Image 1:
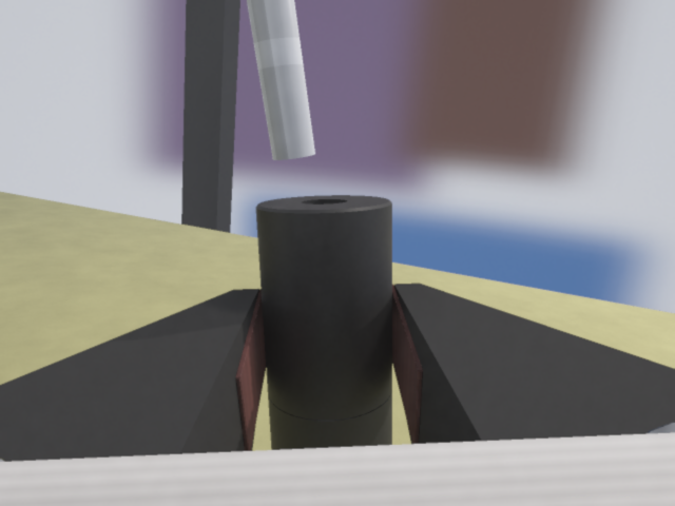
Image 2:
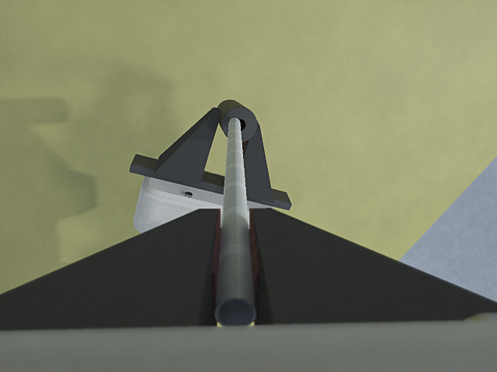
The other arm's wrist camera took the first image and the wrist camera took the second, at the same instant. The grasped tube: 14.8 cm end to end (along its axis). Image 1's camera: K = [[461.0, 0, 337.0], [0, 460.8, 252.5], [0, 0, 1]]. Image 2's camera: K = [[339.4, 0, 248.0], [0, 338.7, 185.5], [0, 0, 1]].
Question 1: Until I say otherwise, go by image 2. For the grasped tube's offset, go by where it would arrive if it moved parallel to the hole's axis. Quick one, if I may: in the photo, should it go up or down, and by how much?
Down, 2 mm

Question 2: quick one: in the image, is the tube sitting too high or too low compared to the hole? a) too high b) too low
a

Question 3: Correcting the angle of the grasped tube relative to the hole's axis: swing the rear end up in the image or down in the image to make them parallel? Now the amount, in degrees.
up, 3 degrees

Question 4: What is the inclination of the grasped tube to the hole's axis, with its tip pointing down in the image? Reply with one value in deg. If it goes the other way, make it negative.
-3

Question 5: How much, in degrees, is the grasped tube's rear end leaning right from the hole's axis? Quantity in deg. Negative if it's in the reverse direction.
-7

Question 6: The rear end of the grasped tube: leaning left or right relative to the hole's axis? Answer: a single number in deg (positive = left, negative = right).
7

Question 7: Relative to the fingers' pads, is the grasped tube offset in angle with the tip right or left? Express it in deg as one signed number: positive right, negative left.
0

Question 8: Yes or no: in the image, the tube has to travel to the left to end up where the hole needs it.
No

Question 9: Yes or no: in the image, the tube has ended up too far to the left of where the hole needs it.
Yes

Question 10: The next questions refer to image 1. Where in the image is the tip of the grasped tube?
[294, 156]

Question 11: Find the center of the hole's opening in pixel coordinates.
[324, 201]

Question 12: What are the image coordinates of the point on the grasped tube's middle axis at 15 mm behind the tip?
[278, 50]

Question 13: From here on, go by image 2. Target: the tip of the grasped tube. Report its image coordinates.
[234, 123]

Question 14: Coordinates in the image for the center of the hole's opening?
[239, 124]

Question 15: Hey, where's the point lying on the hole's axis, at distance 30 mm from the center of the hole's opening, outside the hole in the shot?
[248, 133]

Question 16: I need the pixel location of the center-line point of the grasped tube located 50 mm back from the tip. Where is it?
[234, 147]

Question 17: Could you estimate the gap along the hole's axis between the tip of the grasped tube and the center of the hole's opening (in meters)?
0.007 m

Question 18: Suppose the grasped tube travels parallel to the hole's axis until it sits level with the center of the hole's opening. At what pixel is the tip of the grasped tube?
[233, 121]

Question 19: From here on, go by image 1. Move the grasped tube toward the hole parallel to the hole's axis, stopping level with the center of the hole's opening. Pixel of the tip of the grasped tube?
[296, 202]

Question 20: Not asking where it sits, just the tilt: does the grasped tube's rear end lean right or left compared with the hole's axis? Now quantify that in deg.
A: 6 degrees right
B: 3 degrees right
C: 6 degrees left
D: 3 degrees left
C
